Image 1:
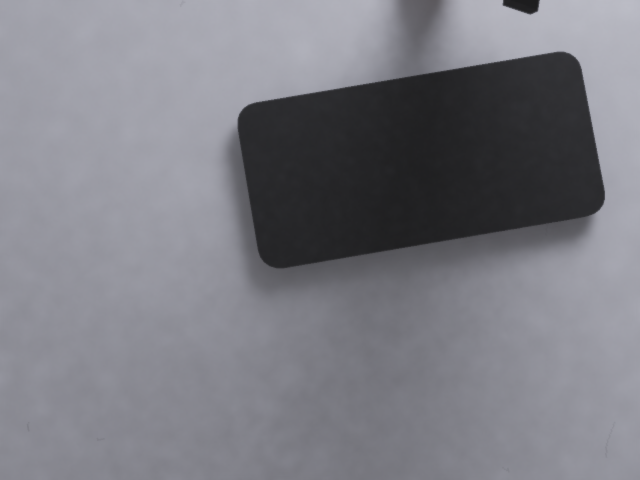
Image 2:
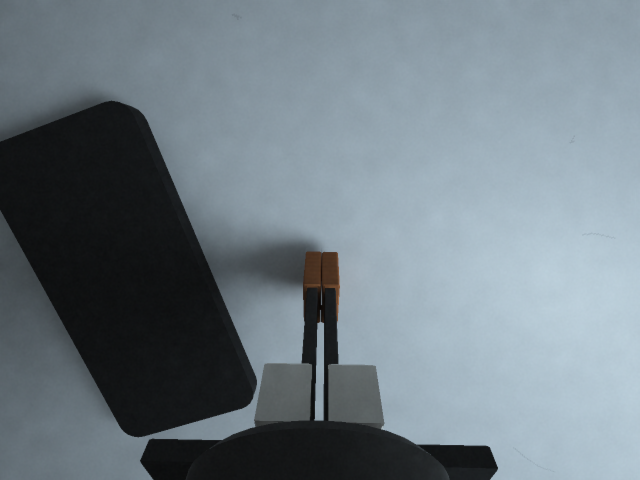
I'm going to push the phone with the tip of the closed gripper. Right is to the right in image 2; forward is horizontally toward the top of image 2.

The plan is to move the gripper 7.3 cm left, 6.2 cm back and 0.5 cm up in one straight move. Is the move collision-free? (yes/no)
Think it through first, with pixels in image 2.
Path of the gripper's tip: (321, 270) to (184, 384)
Height above the table: 0.5 cm to 1.0 cm
After 4.9 cm, a finger hits the phone at (236, 354).
Answer: no

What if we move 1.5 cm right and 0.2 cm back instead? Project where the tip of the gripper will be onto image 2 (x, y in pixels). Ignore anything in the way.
(352, 274)
